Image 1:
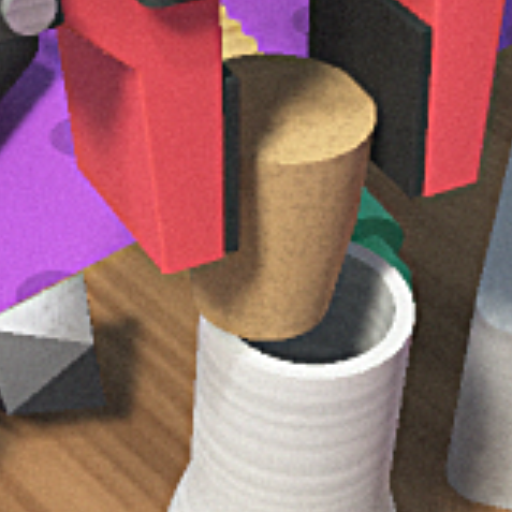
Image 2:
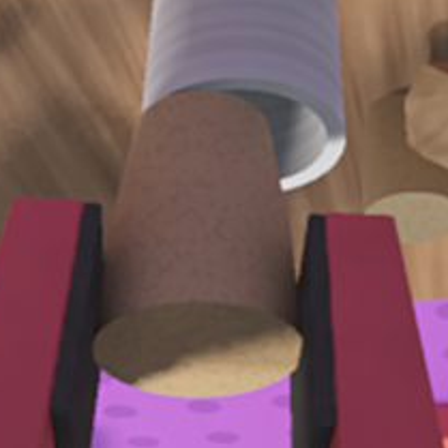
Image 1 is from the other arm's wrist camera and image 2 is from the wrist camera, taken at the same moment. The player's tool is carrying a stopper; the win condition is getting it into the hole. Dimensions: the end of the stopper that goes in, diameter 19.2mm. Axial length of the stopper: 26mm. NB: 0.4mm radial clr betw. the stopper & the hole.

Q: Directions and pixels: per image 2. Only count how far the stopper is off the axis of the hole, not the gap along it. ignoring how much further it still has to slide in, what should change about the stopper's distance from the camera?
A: make it farther

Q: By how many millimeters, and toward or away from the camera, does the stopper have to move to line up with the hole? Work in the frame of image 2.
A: 2.5 mm away from the camera.

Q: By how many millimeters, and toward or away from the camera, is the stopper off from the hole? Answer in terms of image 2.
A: 2.5 mm toward the camera.

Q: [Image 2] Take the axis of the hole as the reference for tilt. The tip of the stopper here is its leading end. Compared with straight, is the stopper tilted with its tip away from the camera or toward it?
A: It's tilted with its tip away from the camera.

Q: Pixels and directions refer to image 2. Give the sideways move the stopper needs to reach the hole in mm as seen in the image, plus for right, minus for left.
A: +4.7 mm

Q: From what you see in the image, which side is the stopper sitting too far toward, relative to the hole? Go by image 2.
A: The left

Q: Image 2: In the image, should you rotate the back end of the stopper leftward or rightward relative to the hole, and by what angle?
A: Leftward, 1.8°

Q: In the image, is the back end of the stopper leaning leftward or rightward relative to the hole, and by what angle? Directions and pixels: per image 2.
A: Rightward, 1.8°
